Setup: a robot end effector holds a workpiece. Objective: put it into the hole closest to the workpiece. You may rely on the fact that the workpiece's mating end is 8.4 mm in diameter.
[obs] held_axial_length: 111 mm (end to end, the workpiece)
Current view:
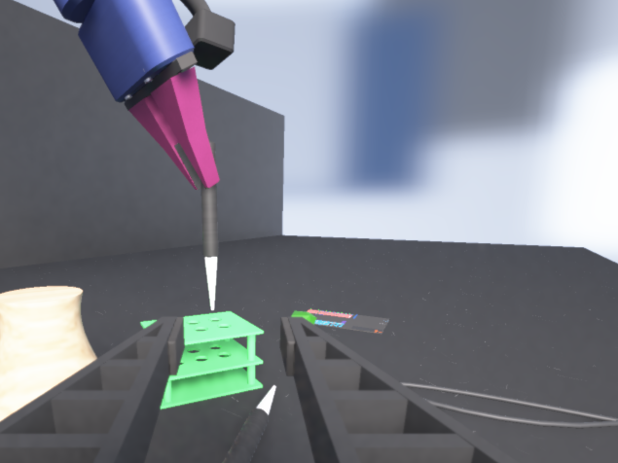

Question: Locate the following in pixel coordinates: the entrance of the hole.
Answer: [215, 319]
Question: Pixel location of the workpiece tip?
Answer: [212, 309]
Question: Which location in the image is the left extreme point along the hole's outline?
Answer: [208, 319]
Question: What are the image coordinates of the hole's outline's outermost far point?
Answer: [215, 317]
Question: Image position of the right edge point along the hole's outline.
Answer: [221, 319]
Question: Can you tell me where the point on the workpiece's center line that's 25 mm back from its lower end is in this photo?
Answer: [211, 273]
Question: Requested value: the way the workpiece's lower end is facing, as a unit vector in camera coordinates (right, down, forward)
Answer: [0.02, 0.99, 0.14]
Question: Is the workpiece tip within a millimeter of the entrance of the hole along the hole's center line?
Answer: No
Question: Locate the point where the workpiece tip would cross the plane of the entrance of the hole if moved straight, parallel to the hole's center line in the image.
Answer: [212, 320]
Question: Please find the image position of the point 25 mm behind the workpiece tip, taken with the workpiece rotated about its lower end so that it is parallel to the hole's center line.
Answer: [212, 273]
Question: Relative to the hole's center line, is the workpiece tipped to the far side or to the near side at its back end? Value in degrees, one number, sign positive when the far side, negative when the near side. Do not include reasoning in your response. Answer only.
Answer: 2
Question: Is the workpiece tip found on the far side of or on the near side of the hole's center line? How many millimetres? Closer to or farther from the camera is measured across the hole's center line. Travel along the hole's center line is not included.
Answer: Unclear from this view: probably between 11.0 mm to the near side and 0.0 mm. A closer look or another angle would help.
